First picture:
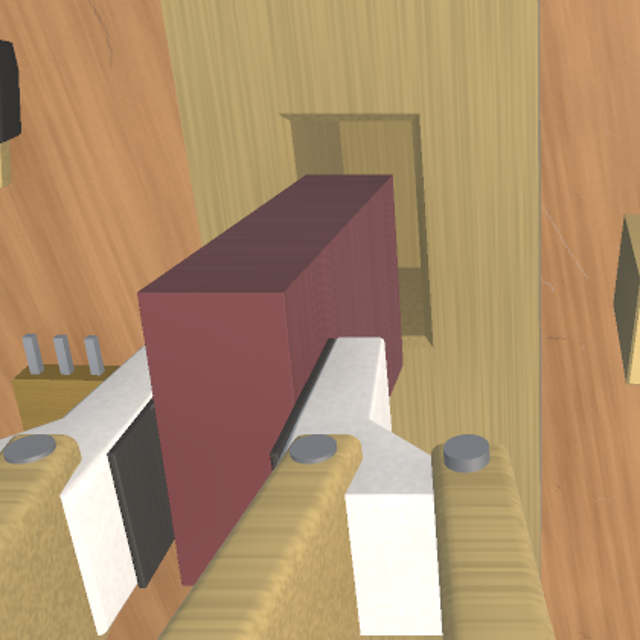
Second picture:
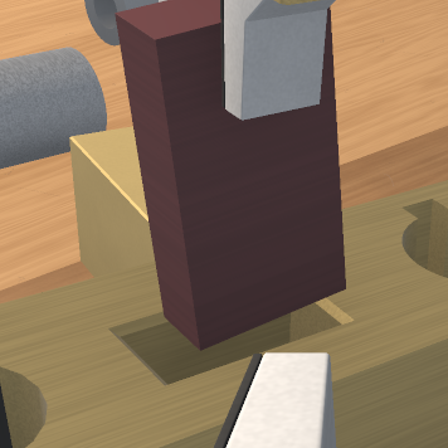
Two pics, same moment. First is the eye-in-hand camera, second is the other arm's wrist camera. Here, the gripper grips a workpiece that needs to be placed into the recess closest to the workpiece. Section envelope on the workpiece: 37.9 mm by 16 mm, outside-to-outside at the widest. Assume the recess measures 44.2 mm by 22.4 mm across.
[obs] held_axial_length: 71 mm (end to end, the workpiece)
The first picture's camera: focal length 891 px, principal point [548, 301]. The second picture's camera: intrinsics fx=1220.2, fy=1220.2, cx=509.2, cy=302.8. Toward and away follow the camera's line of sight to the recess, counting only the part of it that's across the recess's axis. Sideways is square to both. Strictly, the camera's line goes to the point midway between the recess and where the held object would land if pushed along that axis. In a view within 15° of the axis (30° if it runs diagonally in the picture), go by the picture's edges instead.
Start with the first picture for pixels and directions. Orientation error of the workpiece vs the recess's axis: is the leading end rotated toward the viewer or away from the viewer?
away

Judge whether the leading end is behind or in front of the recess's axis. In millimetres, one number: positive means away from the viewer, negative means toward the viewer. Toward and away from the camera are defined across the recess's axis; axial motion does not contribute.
+5

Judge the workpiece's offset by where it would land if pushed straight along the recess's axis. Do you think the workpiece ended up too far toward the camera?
No

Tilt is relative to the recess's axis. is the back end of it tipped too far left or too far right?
left

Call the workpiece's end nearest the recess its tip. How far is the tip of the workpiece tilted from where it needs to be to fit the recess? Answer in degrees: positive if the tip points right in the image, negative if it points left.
+3°
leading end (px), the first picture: [356, 272]
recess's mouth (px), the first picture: [359, 237]
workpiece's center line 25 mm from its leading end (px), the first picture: [325, 316]
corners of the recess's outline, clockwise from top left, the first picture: [287, 123], [410, 123], [423, 340], [313, 340]
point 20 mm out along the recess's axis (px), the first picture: [336, 277]
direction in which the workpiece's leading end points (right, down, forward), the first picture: [0.00, -0.32, 0.95]
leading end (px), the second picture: [257, 302]
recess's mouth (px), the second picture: [234, 324]
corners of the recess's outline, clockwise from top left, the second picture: [119, 329], [290, 277], [343, 318], [168, 378]
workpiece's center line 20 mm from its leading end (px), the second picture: [248, 227]
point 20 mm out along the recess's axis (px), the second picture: [232, 246]
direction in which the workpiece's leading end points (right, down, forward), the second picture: [-0.03, 0.82, 0.57]
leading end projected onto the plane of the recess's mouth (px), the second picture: [257, 317]
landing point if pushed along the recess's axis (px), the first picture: [360, 265]
